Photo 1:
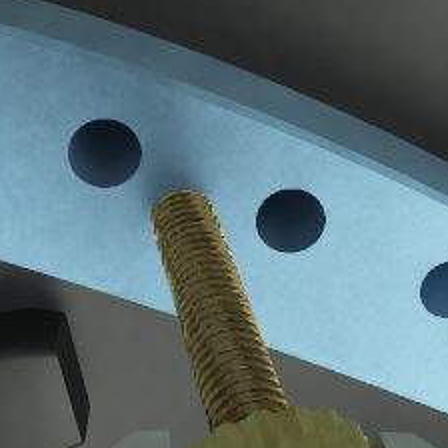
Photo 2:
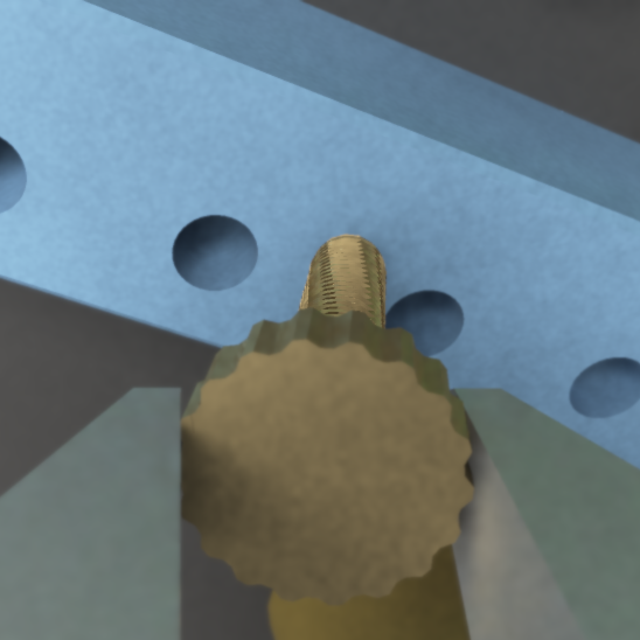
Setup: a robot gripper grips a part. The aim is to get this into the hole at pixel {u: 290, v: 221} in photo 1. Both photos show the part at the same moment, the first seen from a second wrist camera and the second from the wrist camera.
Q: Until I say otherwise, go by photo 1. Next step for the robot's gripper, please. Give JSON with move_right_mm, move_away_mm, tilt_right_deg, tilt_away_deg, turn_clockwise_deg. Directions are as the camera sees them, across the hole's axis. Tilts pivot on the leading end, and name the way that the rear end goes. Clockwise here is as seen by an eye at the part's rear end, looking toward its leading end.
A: {"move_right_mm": 13.3, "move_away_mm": 4.2, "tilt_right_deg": -7, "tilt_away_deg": -16, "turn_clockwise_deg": 0}
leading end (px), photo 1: (181, 213)
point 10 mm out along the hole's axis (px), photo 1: (302, 253)
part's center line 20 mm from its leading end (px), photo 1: (217, 320)
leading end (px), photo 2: (347, 270)
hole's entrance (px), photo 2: (215, 253)
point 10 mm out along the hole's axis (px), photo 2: (217, 306)
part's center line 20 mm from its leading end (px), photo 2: (338, 337)
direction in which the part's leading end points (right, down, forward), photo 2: [0.17, -0.45, 0.88]
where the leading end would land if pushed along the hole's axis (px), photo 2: (346, 264)
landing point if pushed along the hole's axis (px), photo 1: (181, 210)
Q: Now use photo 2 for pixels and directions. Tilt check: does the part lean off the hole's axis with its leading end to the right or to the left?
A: right
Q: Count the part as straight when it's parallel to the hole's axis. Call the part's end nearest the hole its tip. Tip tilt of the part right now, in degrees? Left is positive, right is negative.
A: -8°
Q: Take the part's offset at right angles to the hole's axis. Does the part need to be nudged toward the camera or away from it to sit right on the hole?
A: Toward it
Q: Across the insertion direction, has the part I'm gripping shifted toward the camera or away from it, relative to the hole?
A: It has shifted away from the camera.
